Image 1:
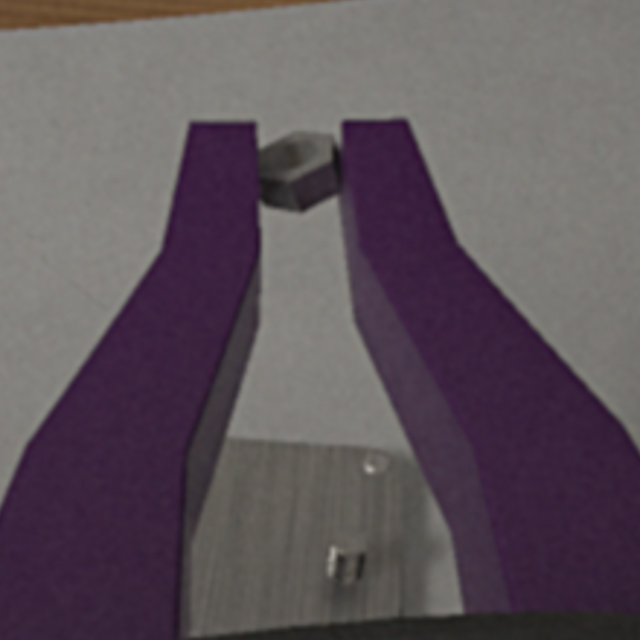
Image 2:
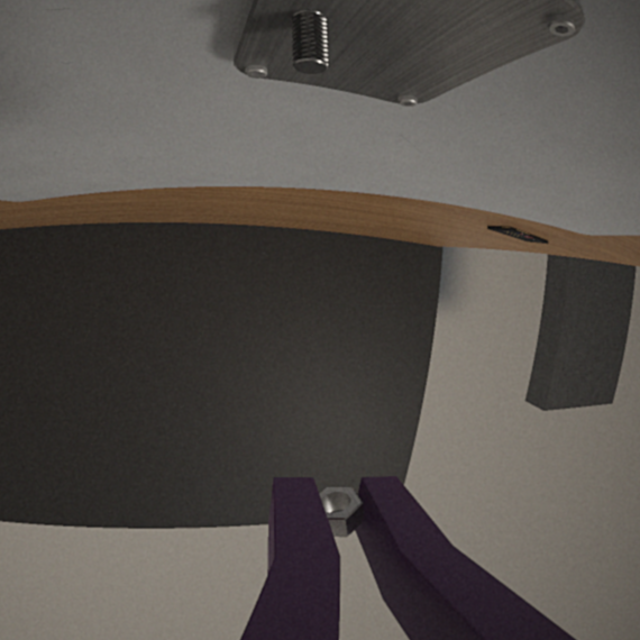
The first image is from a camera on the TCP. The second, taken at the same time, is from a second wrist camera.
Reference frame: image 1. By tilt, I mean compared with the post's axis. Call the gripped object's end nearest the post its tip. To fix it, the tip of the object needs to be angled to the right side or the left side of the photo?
It needs to be angled to the left side.
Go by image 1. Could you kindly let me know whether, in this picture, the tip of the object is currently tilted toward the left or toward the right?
The tip is tilted toward the right.
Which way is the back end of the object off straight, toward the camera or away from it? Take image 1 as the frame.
Away from the camera, by 2°.
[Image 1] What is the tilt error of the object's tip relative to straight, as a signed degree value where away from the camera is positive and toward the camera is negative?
-2°
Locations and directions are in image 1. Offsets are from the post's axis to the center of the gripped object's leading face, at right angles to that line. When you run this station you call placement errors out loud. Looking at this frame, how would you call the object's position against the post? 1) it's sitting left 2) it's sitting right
1
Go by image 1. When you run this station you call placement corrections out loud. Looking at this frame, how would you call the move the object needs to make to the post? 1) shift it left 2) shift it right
2
